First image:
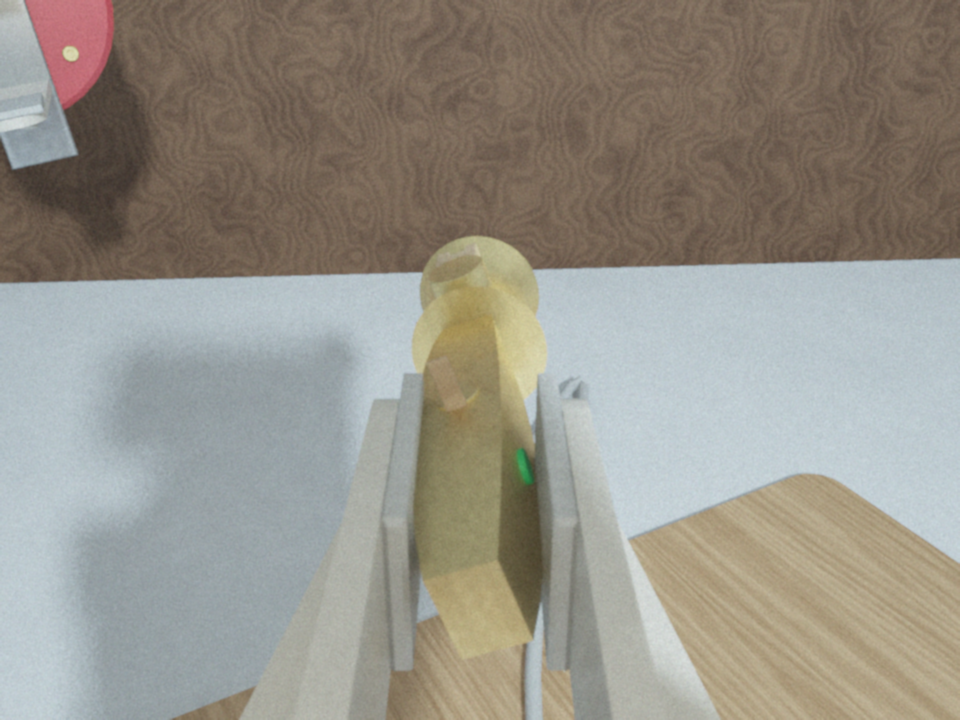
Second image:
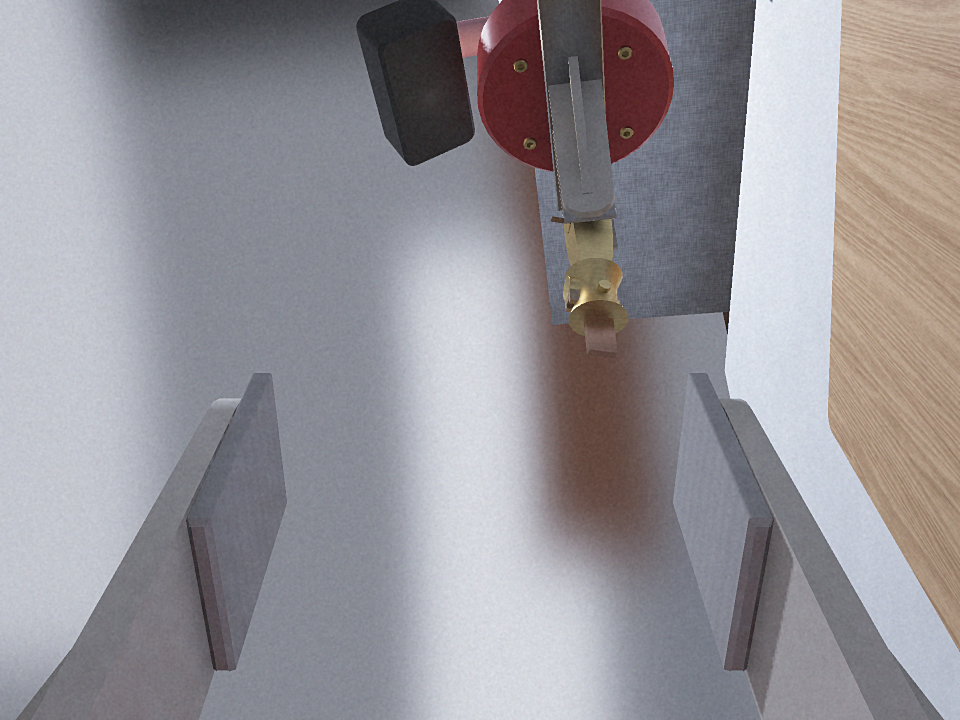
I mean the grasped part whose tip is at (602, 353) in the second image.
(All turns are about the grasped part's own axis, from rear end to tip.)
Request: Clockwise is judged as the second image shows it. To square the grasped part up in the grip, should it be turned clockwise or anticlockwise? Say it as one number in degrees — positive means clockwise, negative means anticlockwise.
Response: -20
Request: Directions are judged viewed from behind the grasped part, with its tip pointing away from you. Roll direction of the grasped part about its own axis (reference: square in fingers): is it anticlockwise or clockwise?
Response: Anticlockwise
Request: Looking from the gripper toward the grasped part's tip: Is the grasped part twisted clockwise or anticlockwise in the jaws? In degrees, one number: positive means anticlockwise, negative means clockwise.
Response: 20
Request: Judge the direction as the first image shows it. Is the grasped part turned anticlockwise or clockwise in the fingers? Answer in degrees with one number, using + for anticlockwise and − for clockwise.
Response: 20
